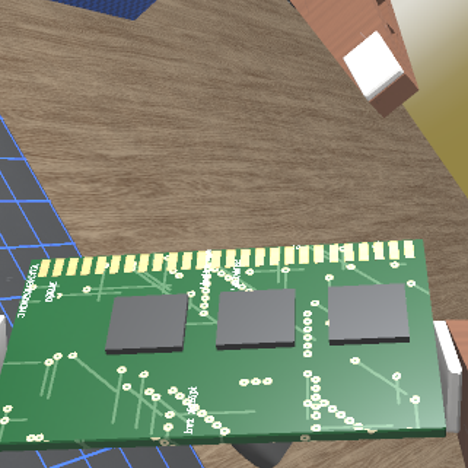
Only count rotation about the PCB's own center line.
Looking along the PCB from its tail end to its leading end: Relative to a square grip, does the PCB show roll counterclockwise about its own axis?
Yes
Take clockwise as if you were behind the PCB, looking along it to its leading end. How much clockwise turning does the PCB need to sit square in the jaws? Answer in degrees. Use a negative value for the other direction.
5
